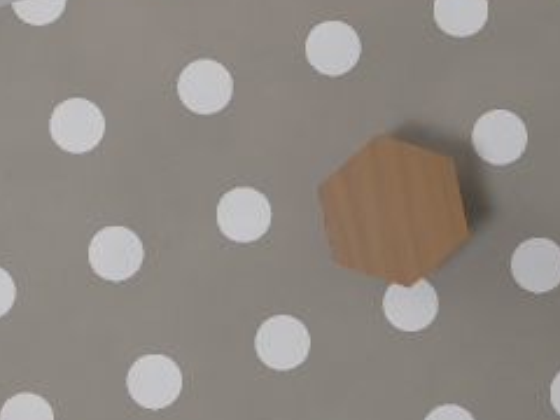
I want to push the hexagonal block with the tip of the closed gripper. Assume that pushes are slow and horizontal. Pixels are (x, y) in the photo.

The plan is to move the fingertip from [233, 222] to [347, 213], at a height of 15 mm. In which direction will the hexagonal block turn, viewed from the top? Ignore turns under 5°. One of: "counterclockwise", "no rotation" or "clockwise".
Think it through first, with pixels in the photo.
In the photo, it goes mostly right.
The center of mass is at [388, 211].
The push's line passes through the center of mass.
Pushing right, through the center of mass, slides it with almost no turn.
Answer: no rotation
